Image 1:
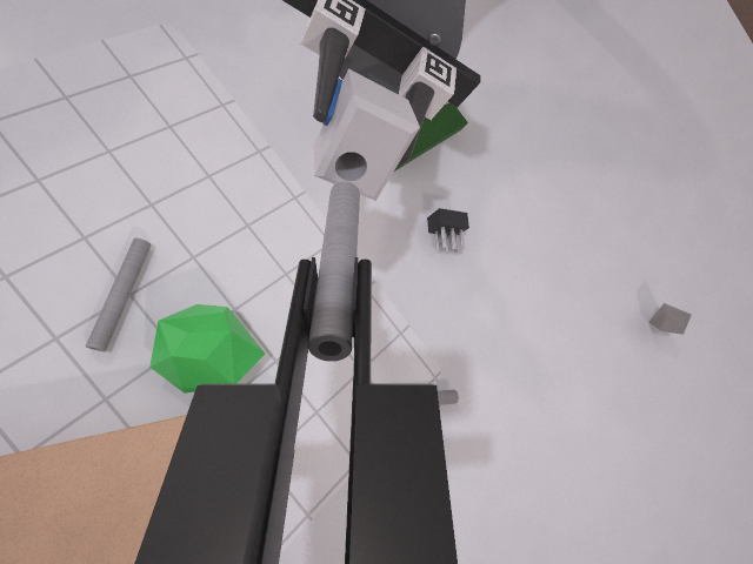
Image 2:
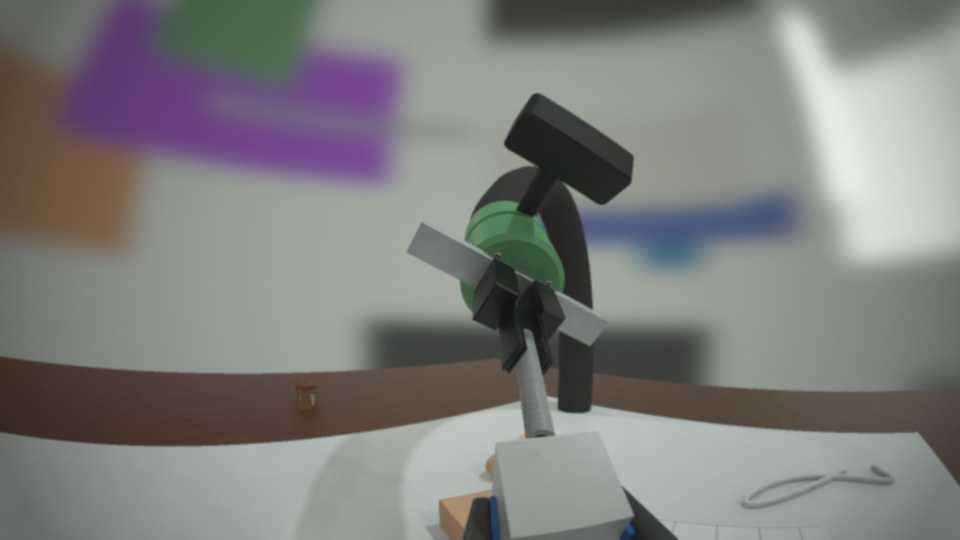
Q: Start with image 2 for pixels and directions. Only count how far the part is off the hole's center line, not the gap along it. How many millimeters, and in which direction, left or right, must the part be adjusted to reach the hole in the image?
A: 1.6 mm, left

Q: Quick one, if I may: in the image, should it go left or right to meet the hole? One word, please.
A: left

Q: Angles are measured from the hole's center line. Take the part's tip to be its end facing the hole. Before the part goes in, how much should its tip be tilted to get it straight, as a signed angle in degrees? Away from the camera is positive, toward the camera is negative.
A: +4°

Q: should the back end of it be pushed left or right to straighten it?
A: left

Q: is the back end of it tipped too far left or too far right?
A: right

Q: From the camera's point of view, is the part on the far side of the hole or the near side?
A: The far side
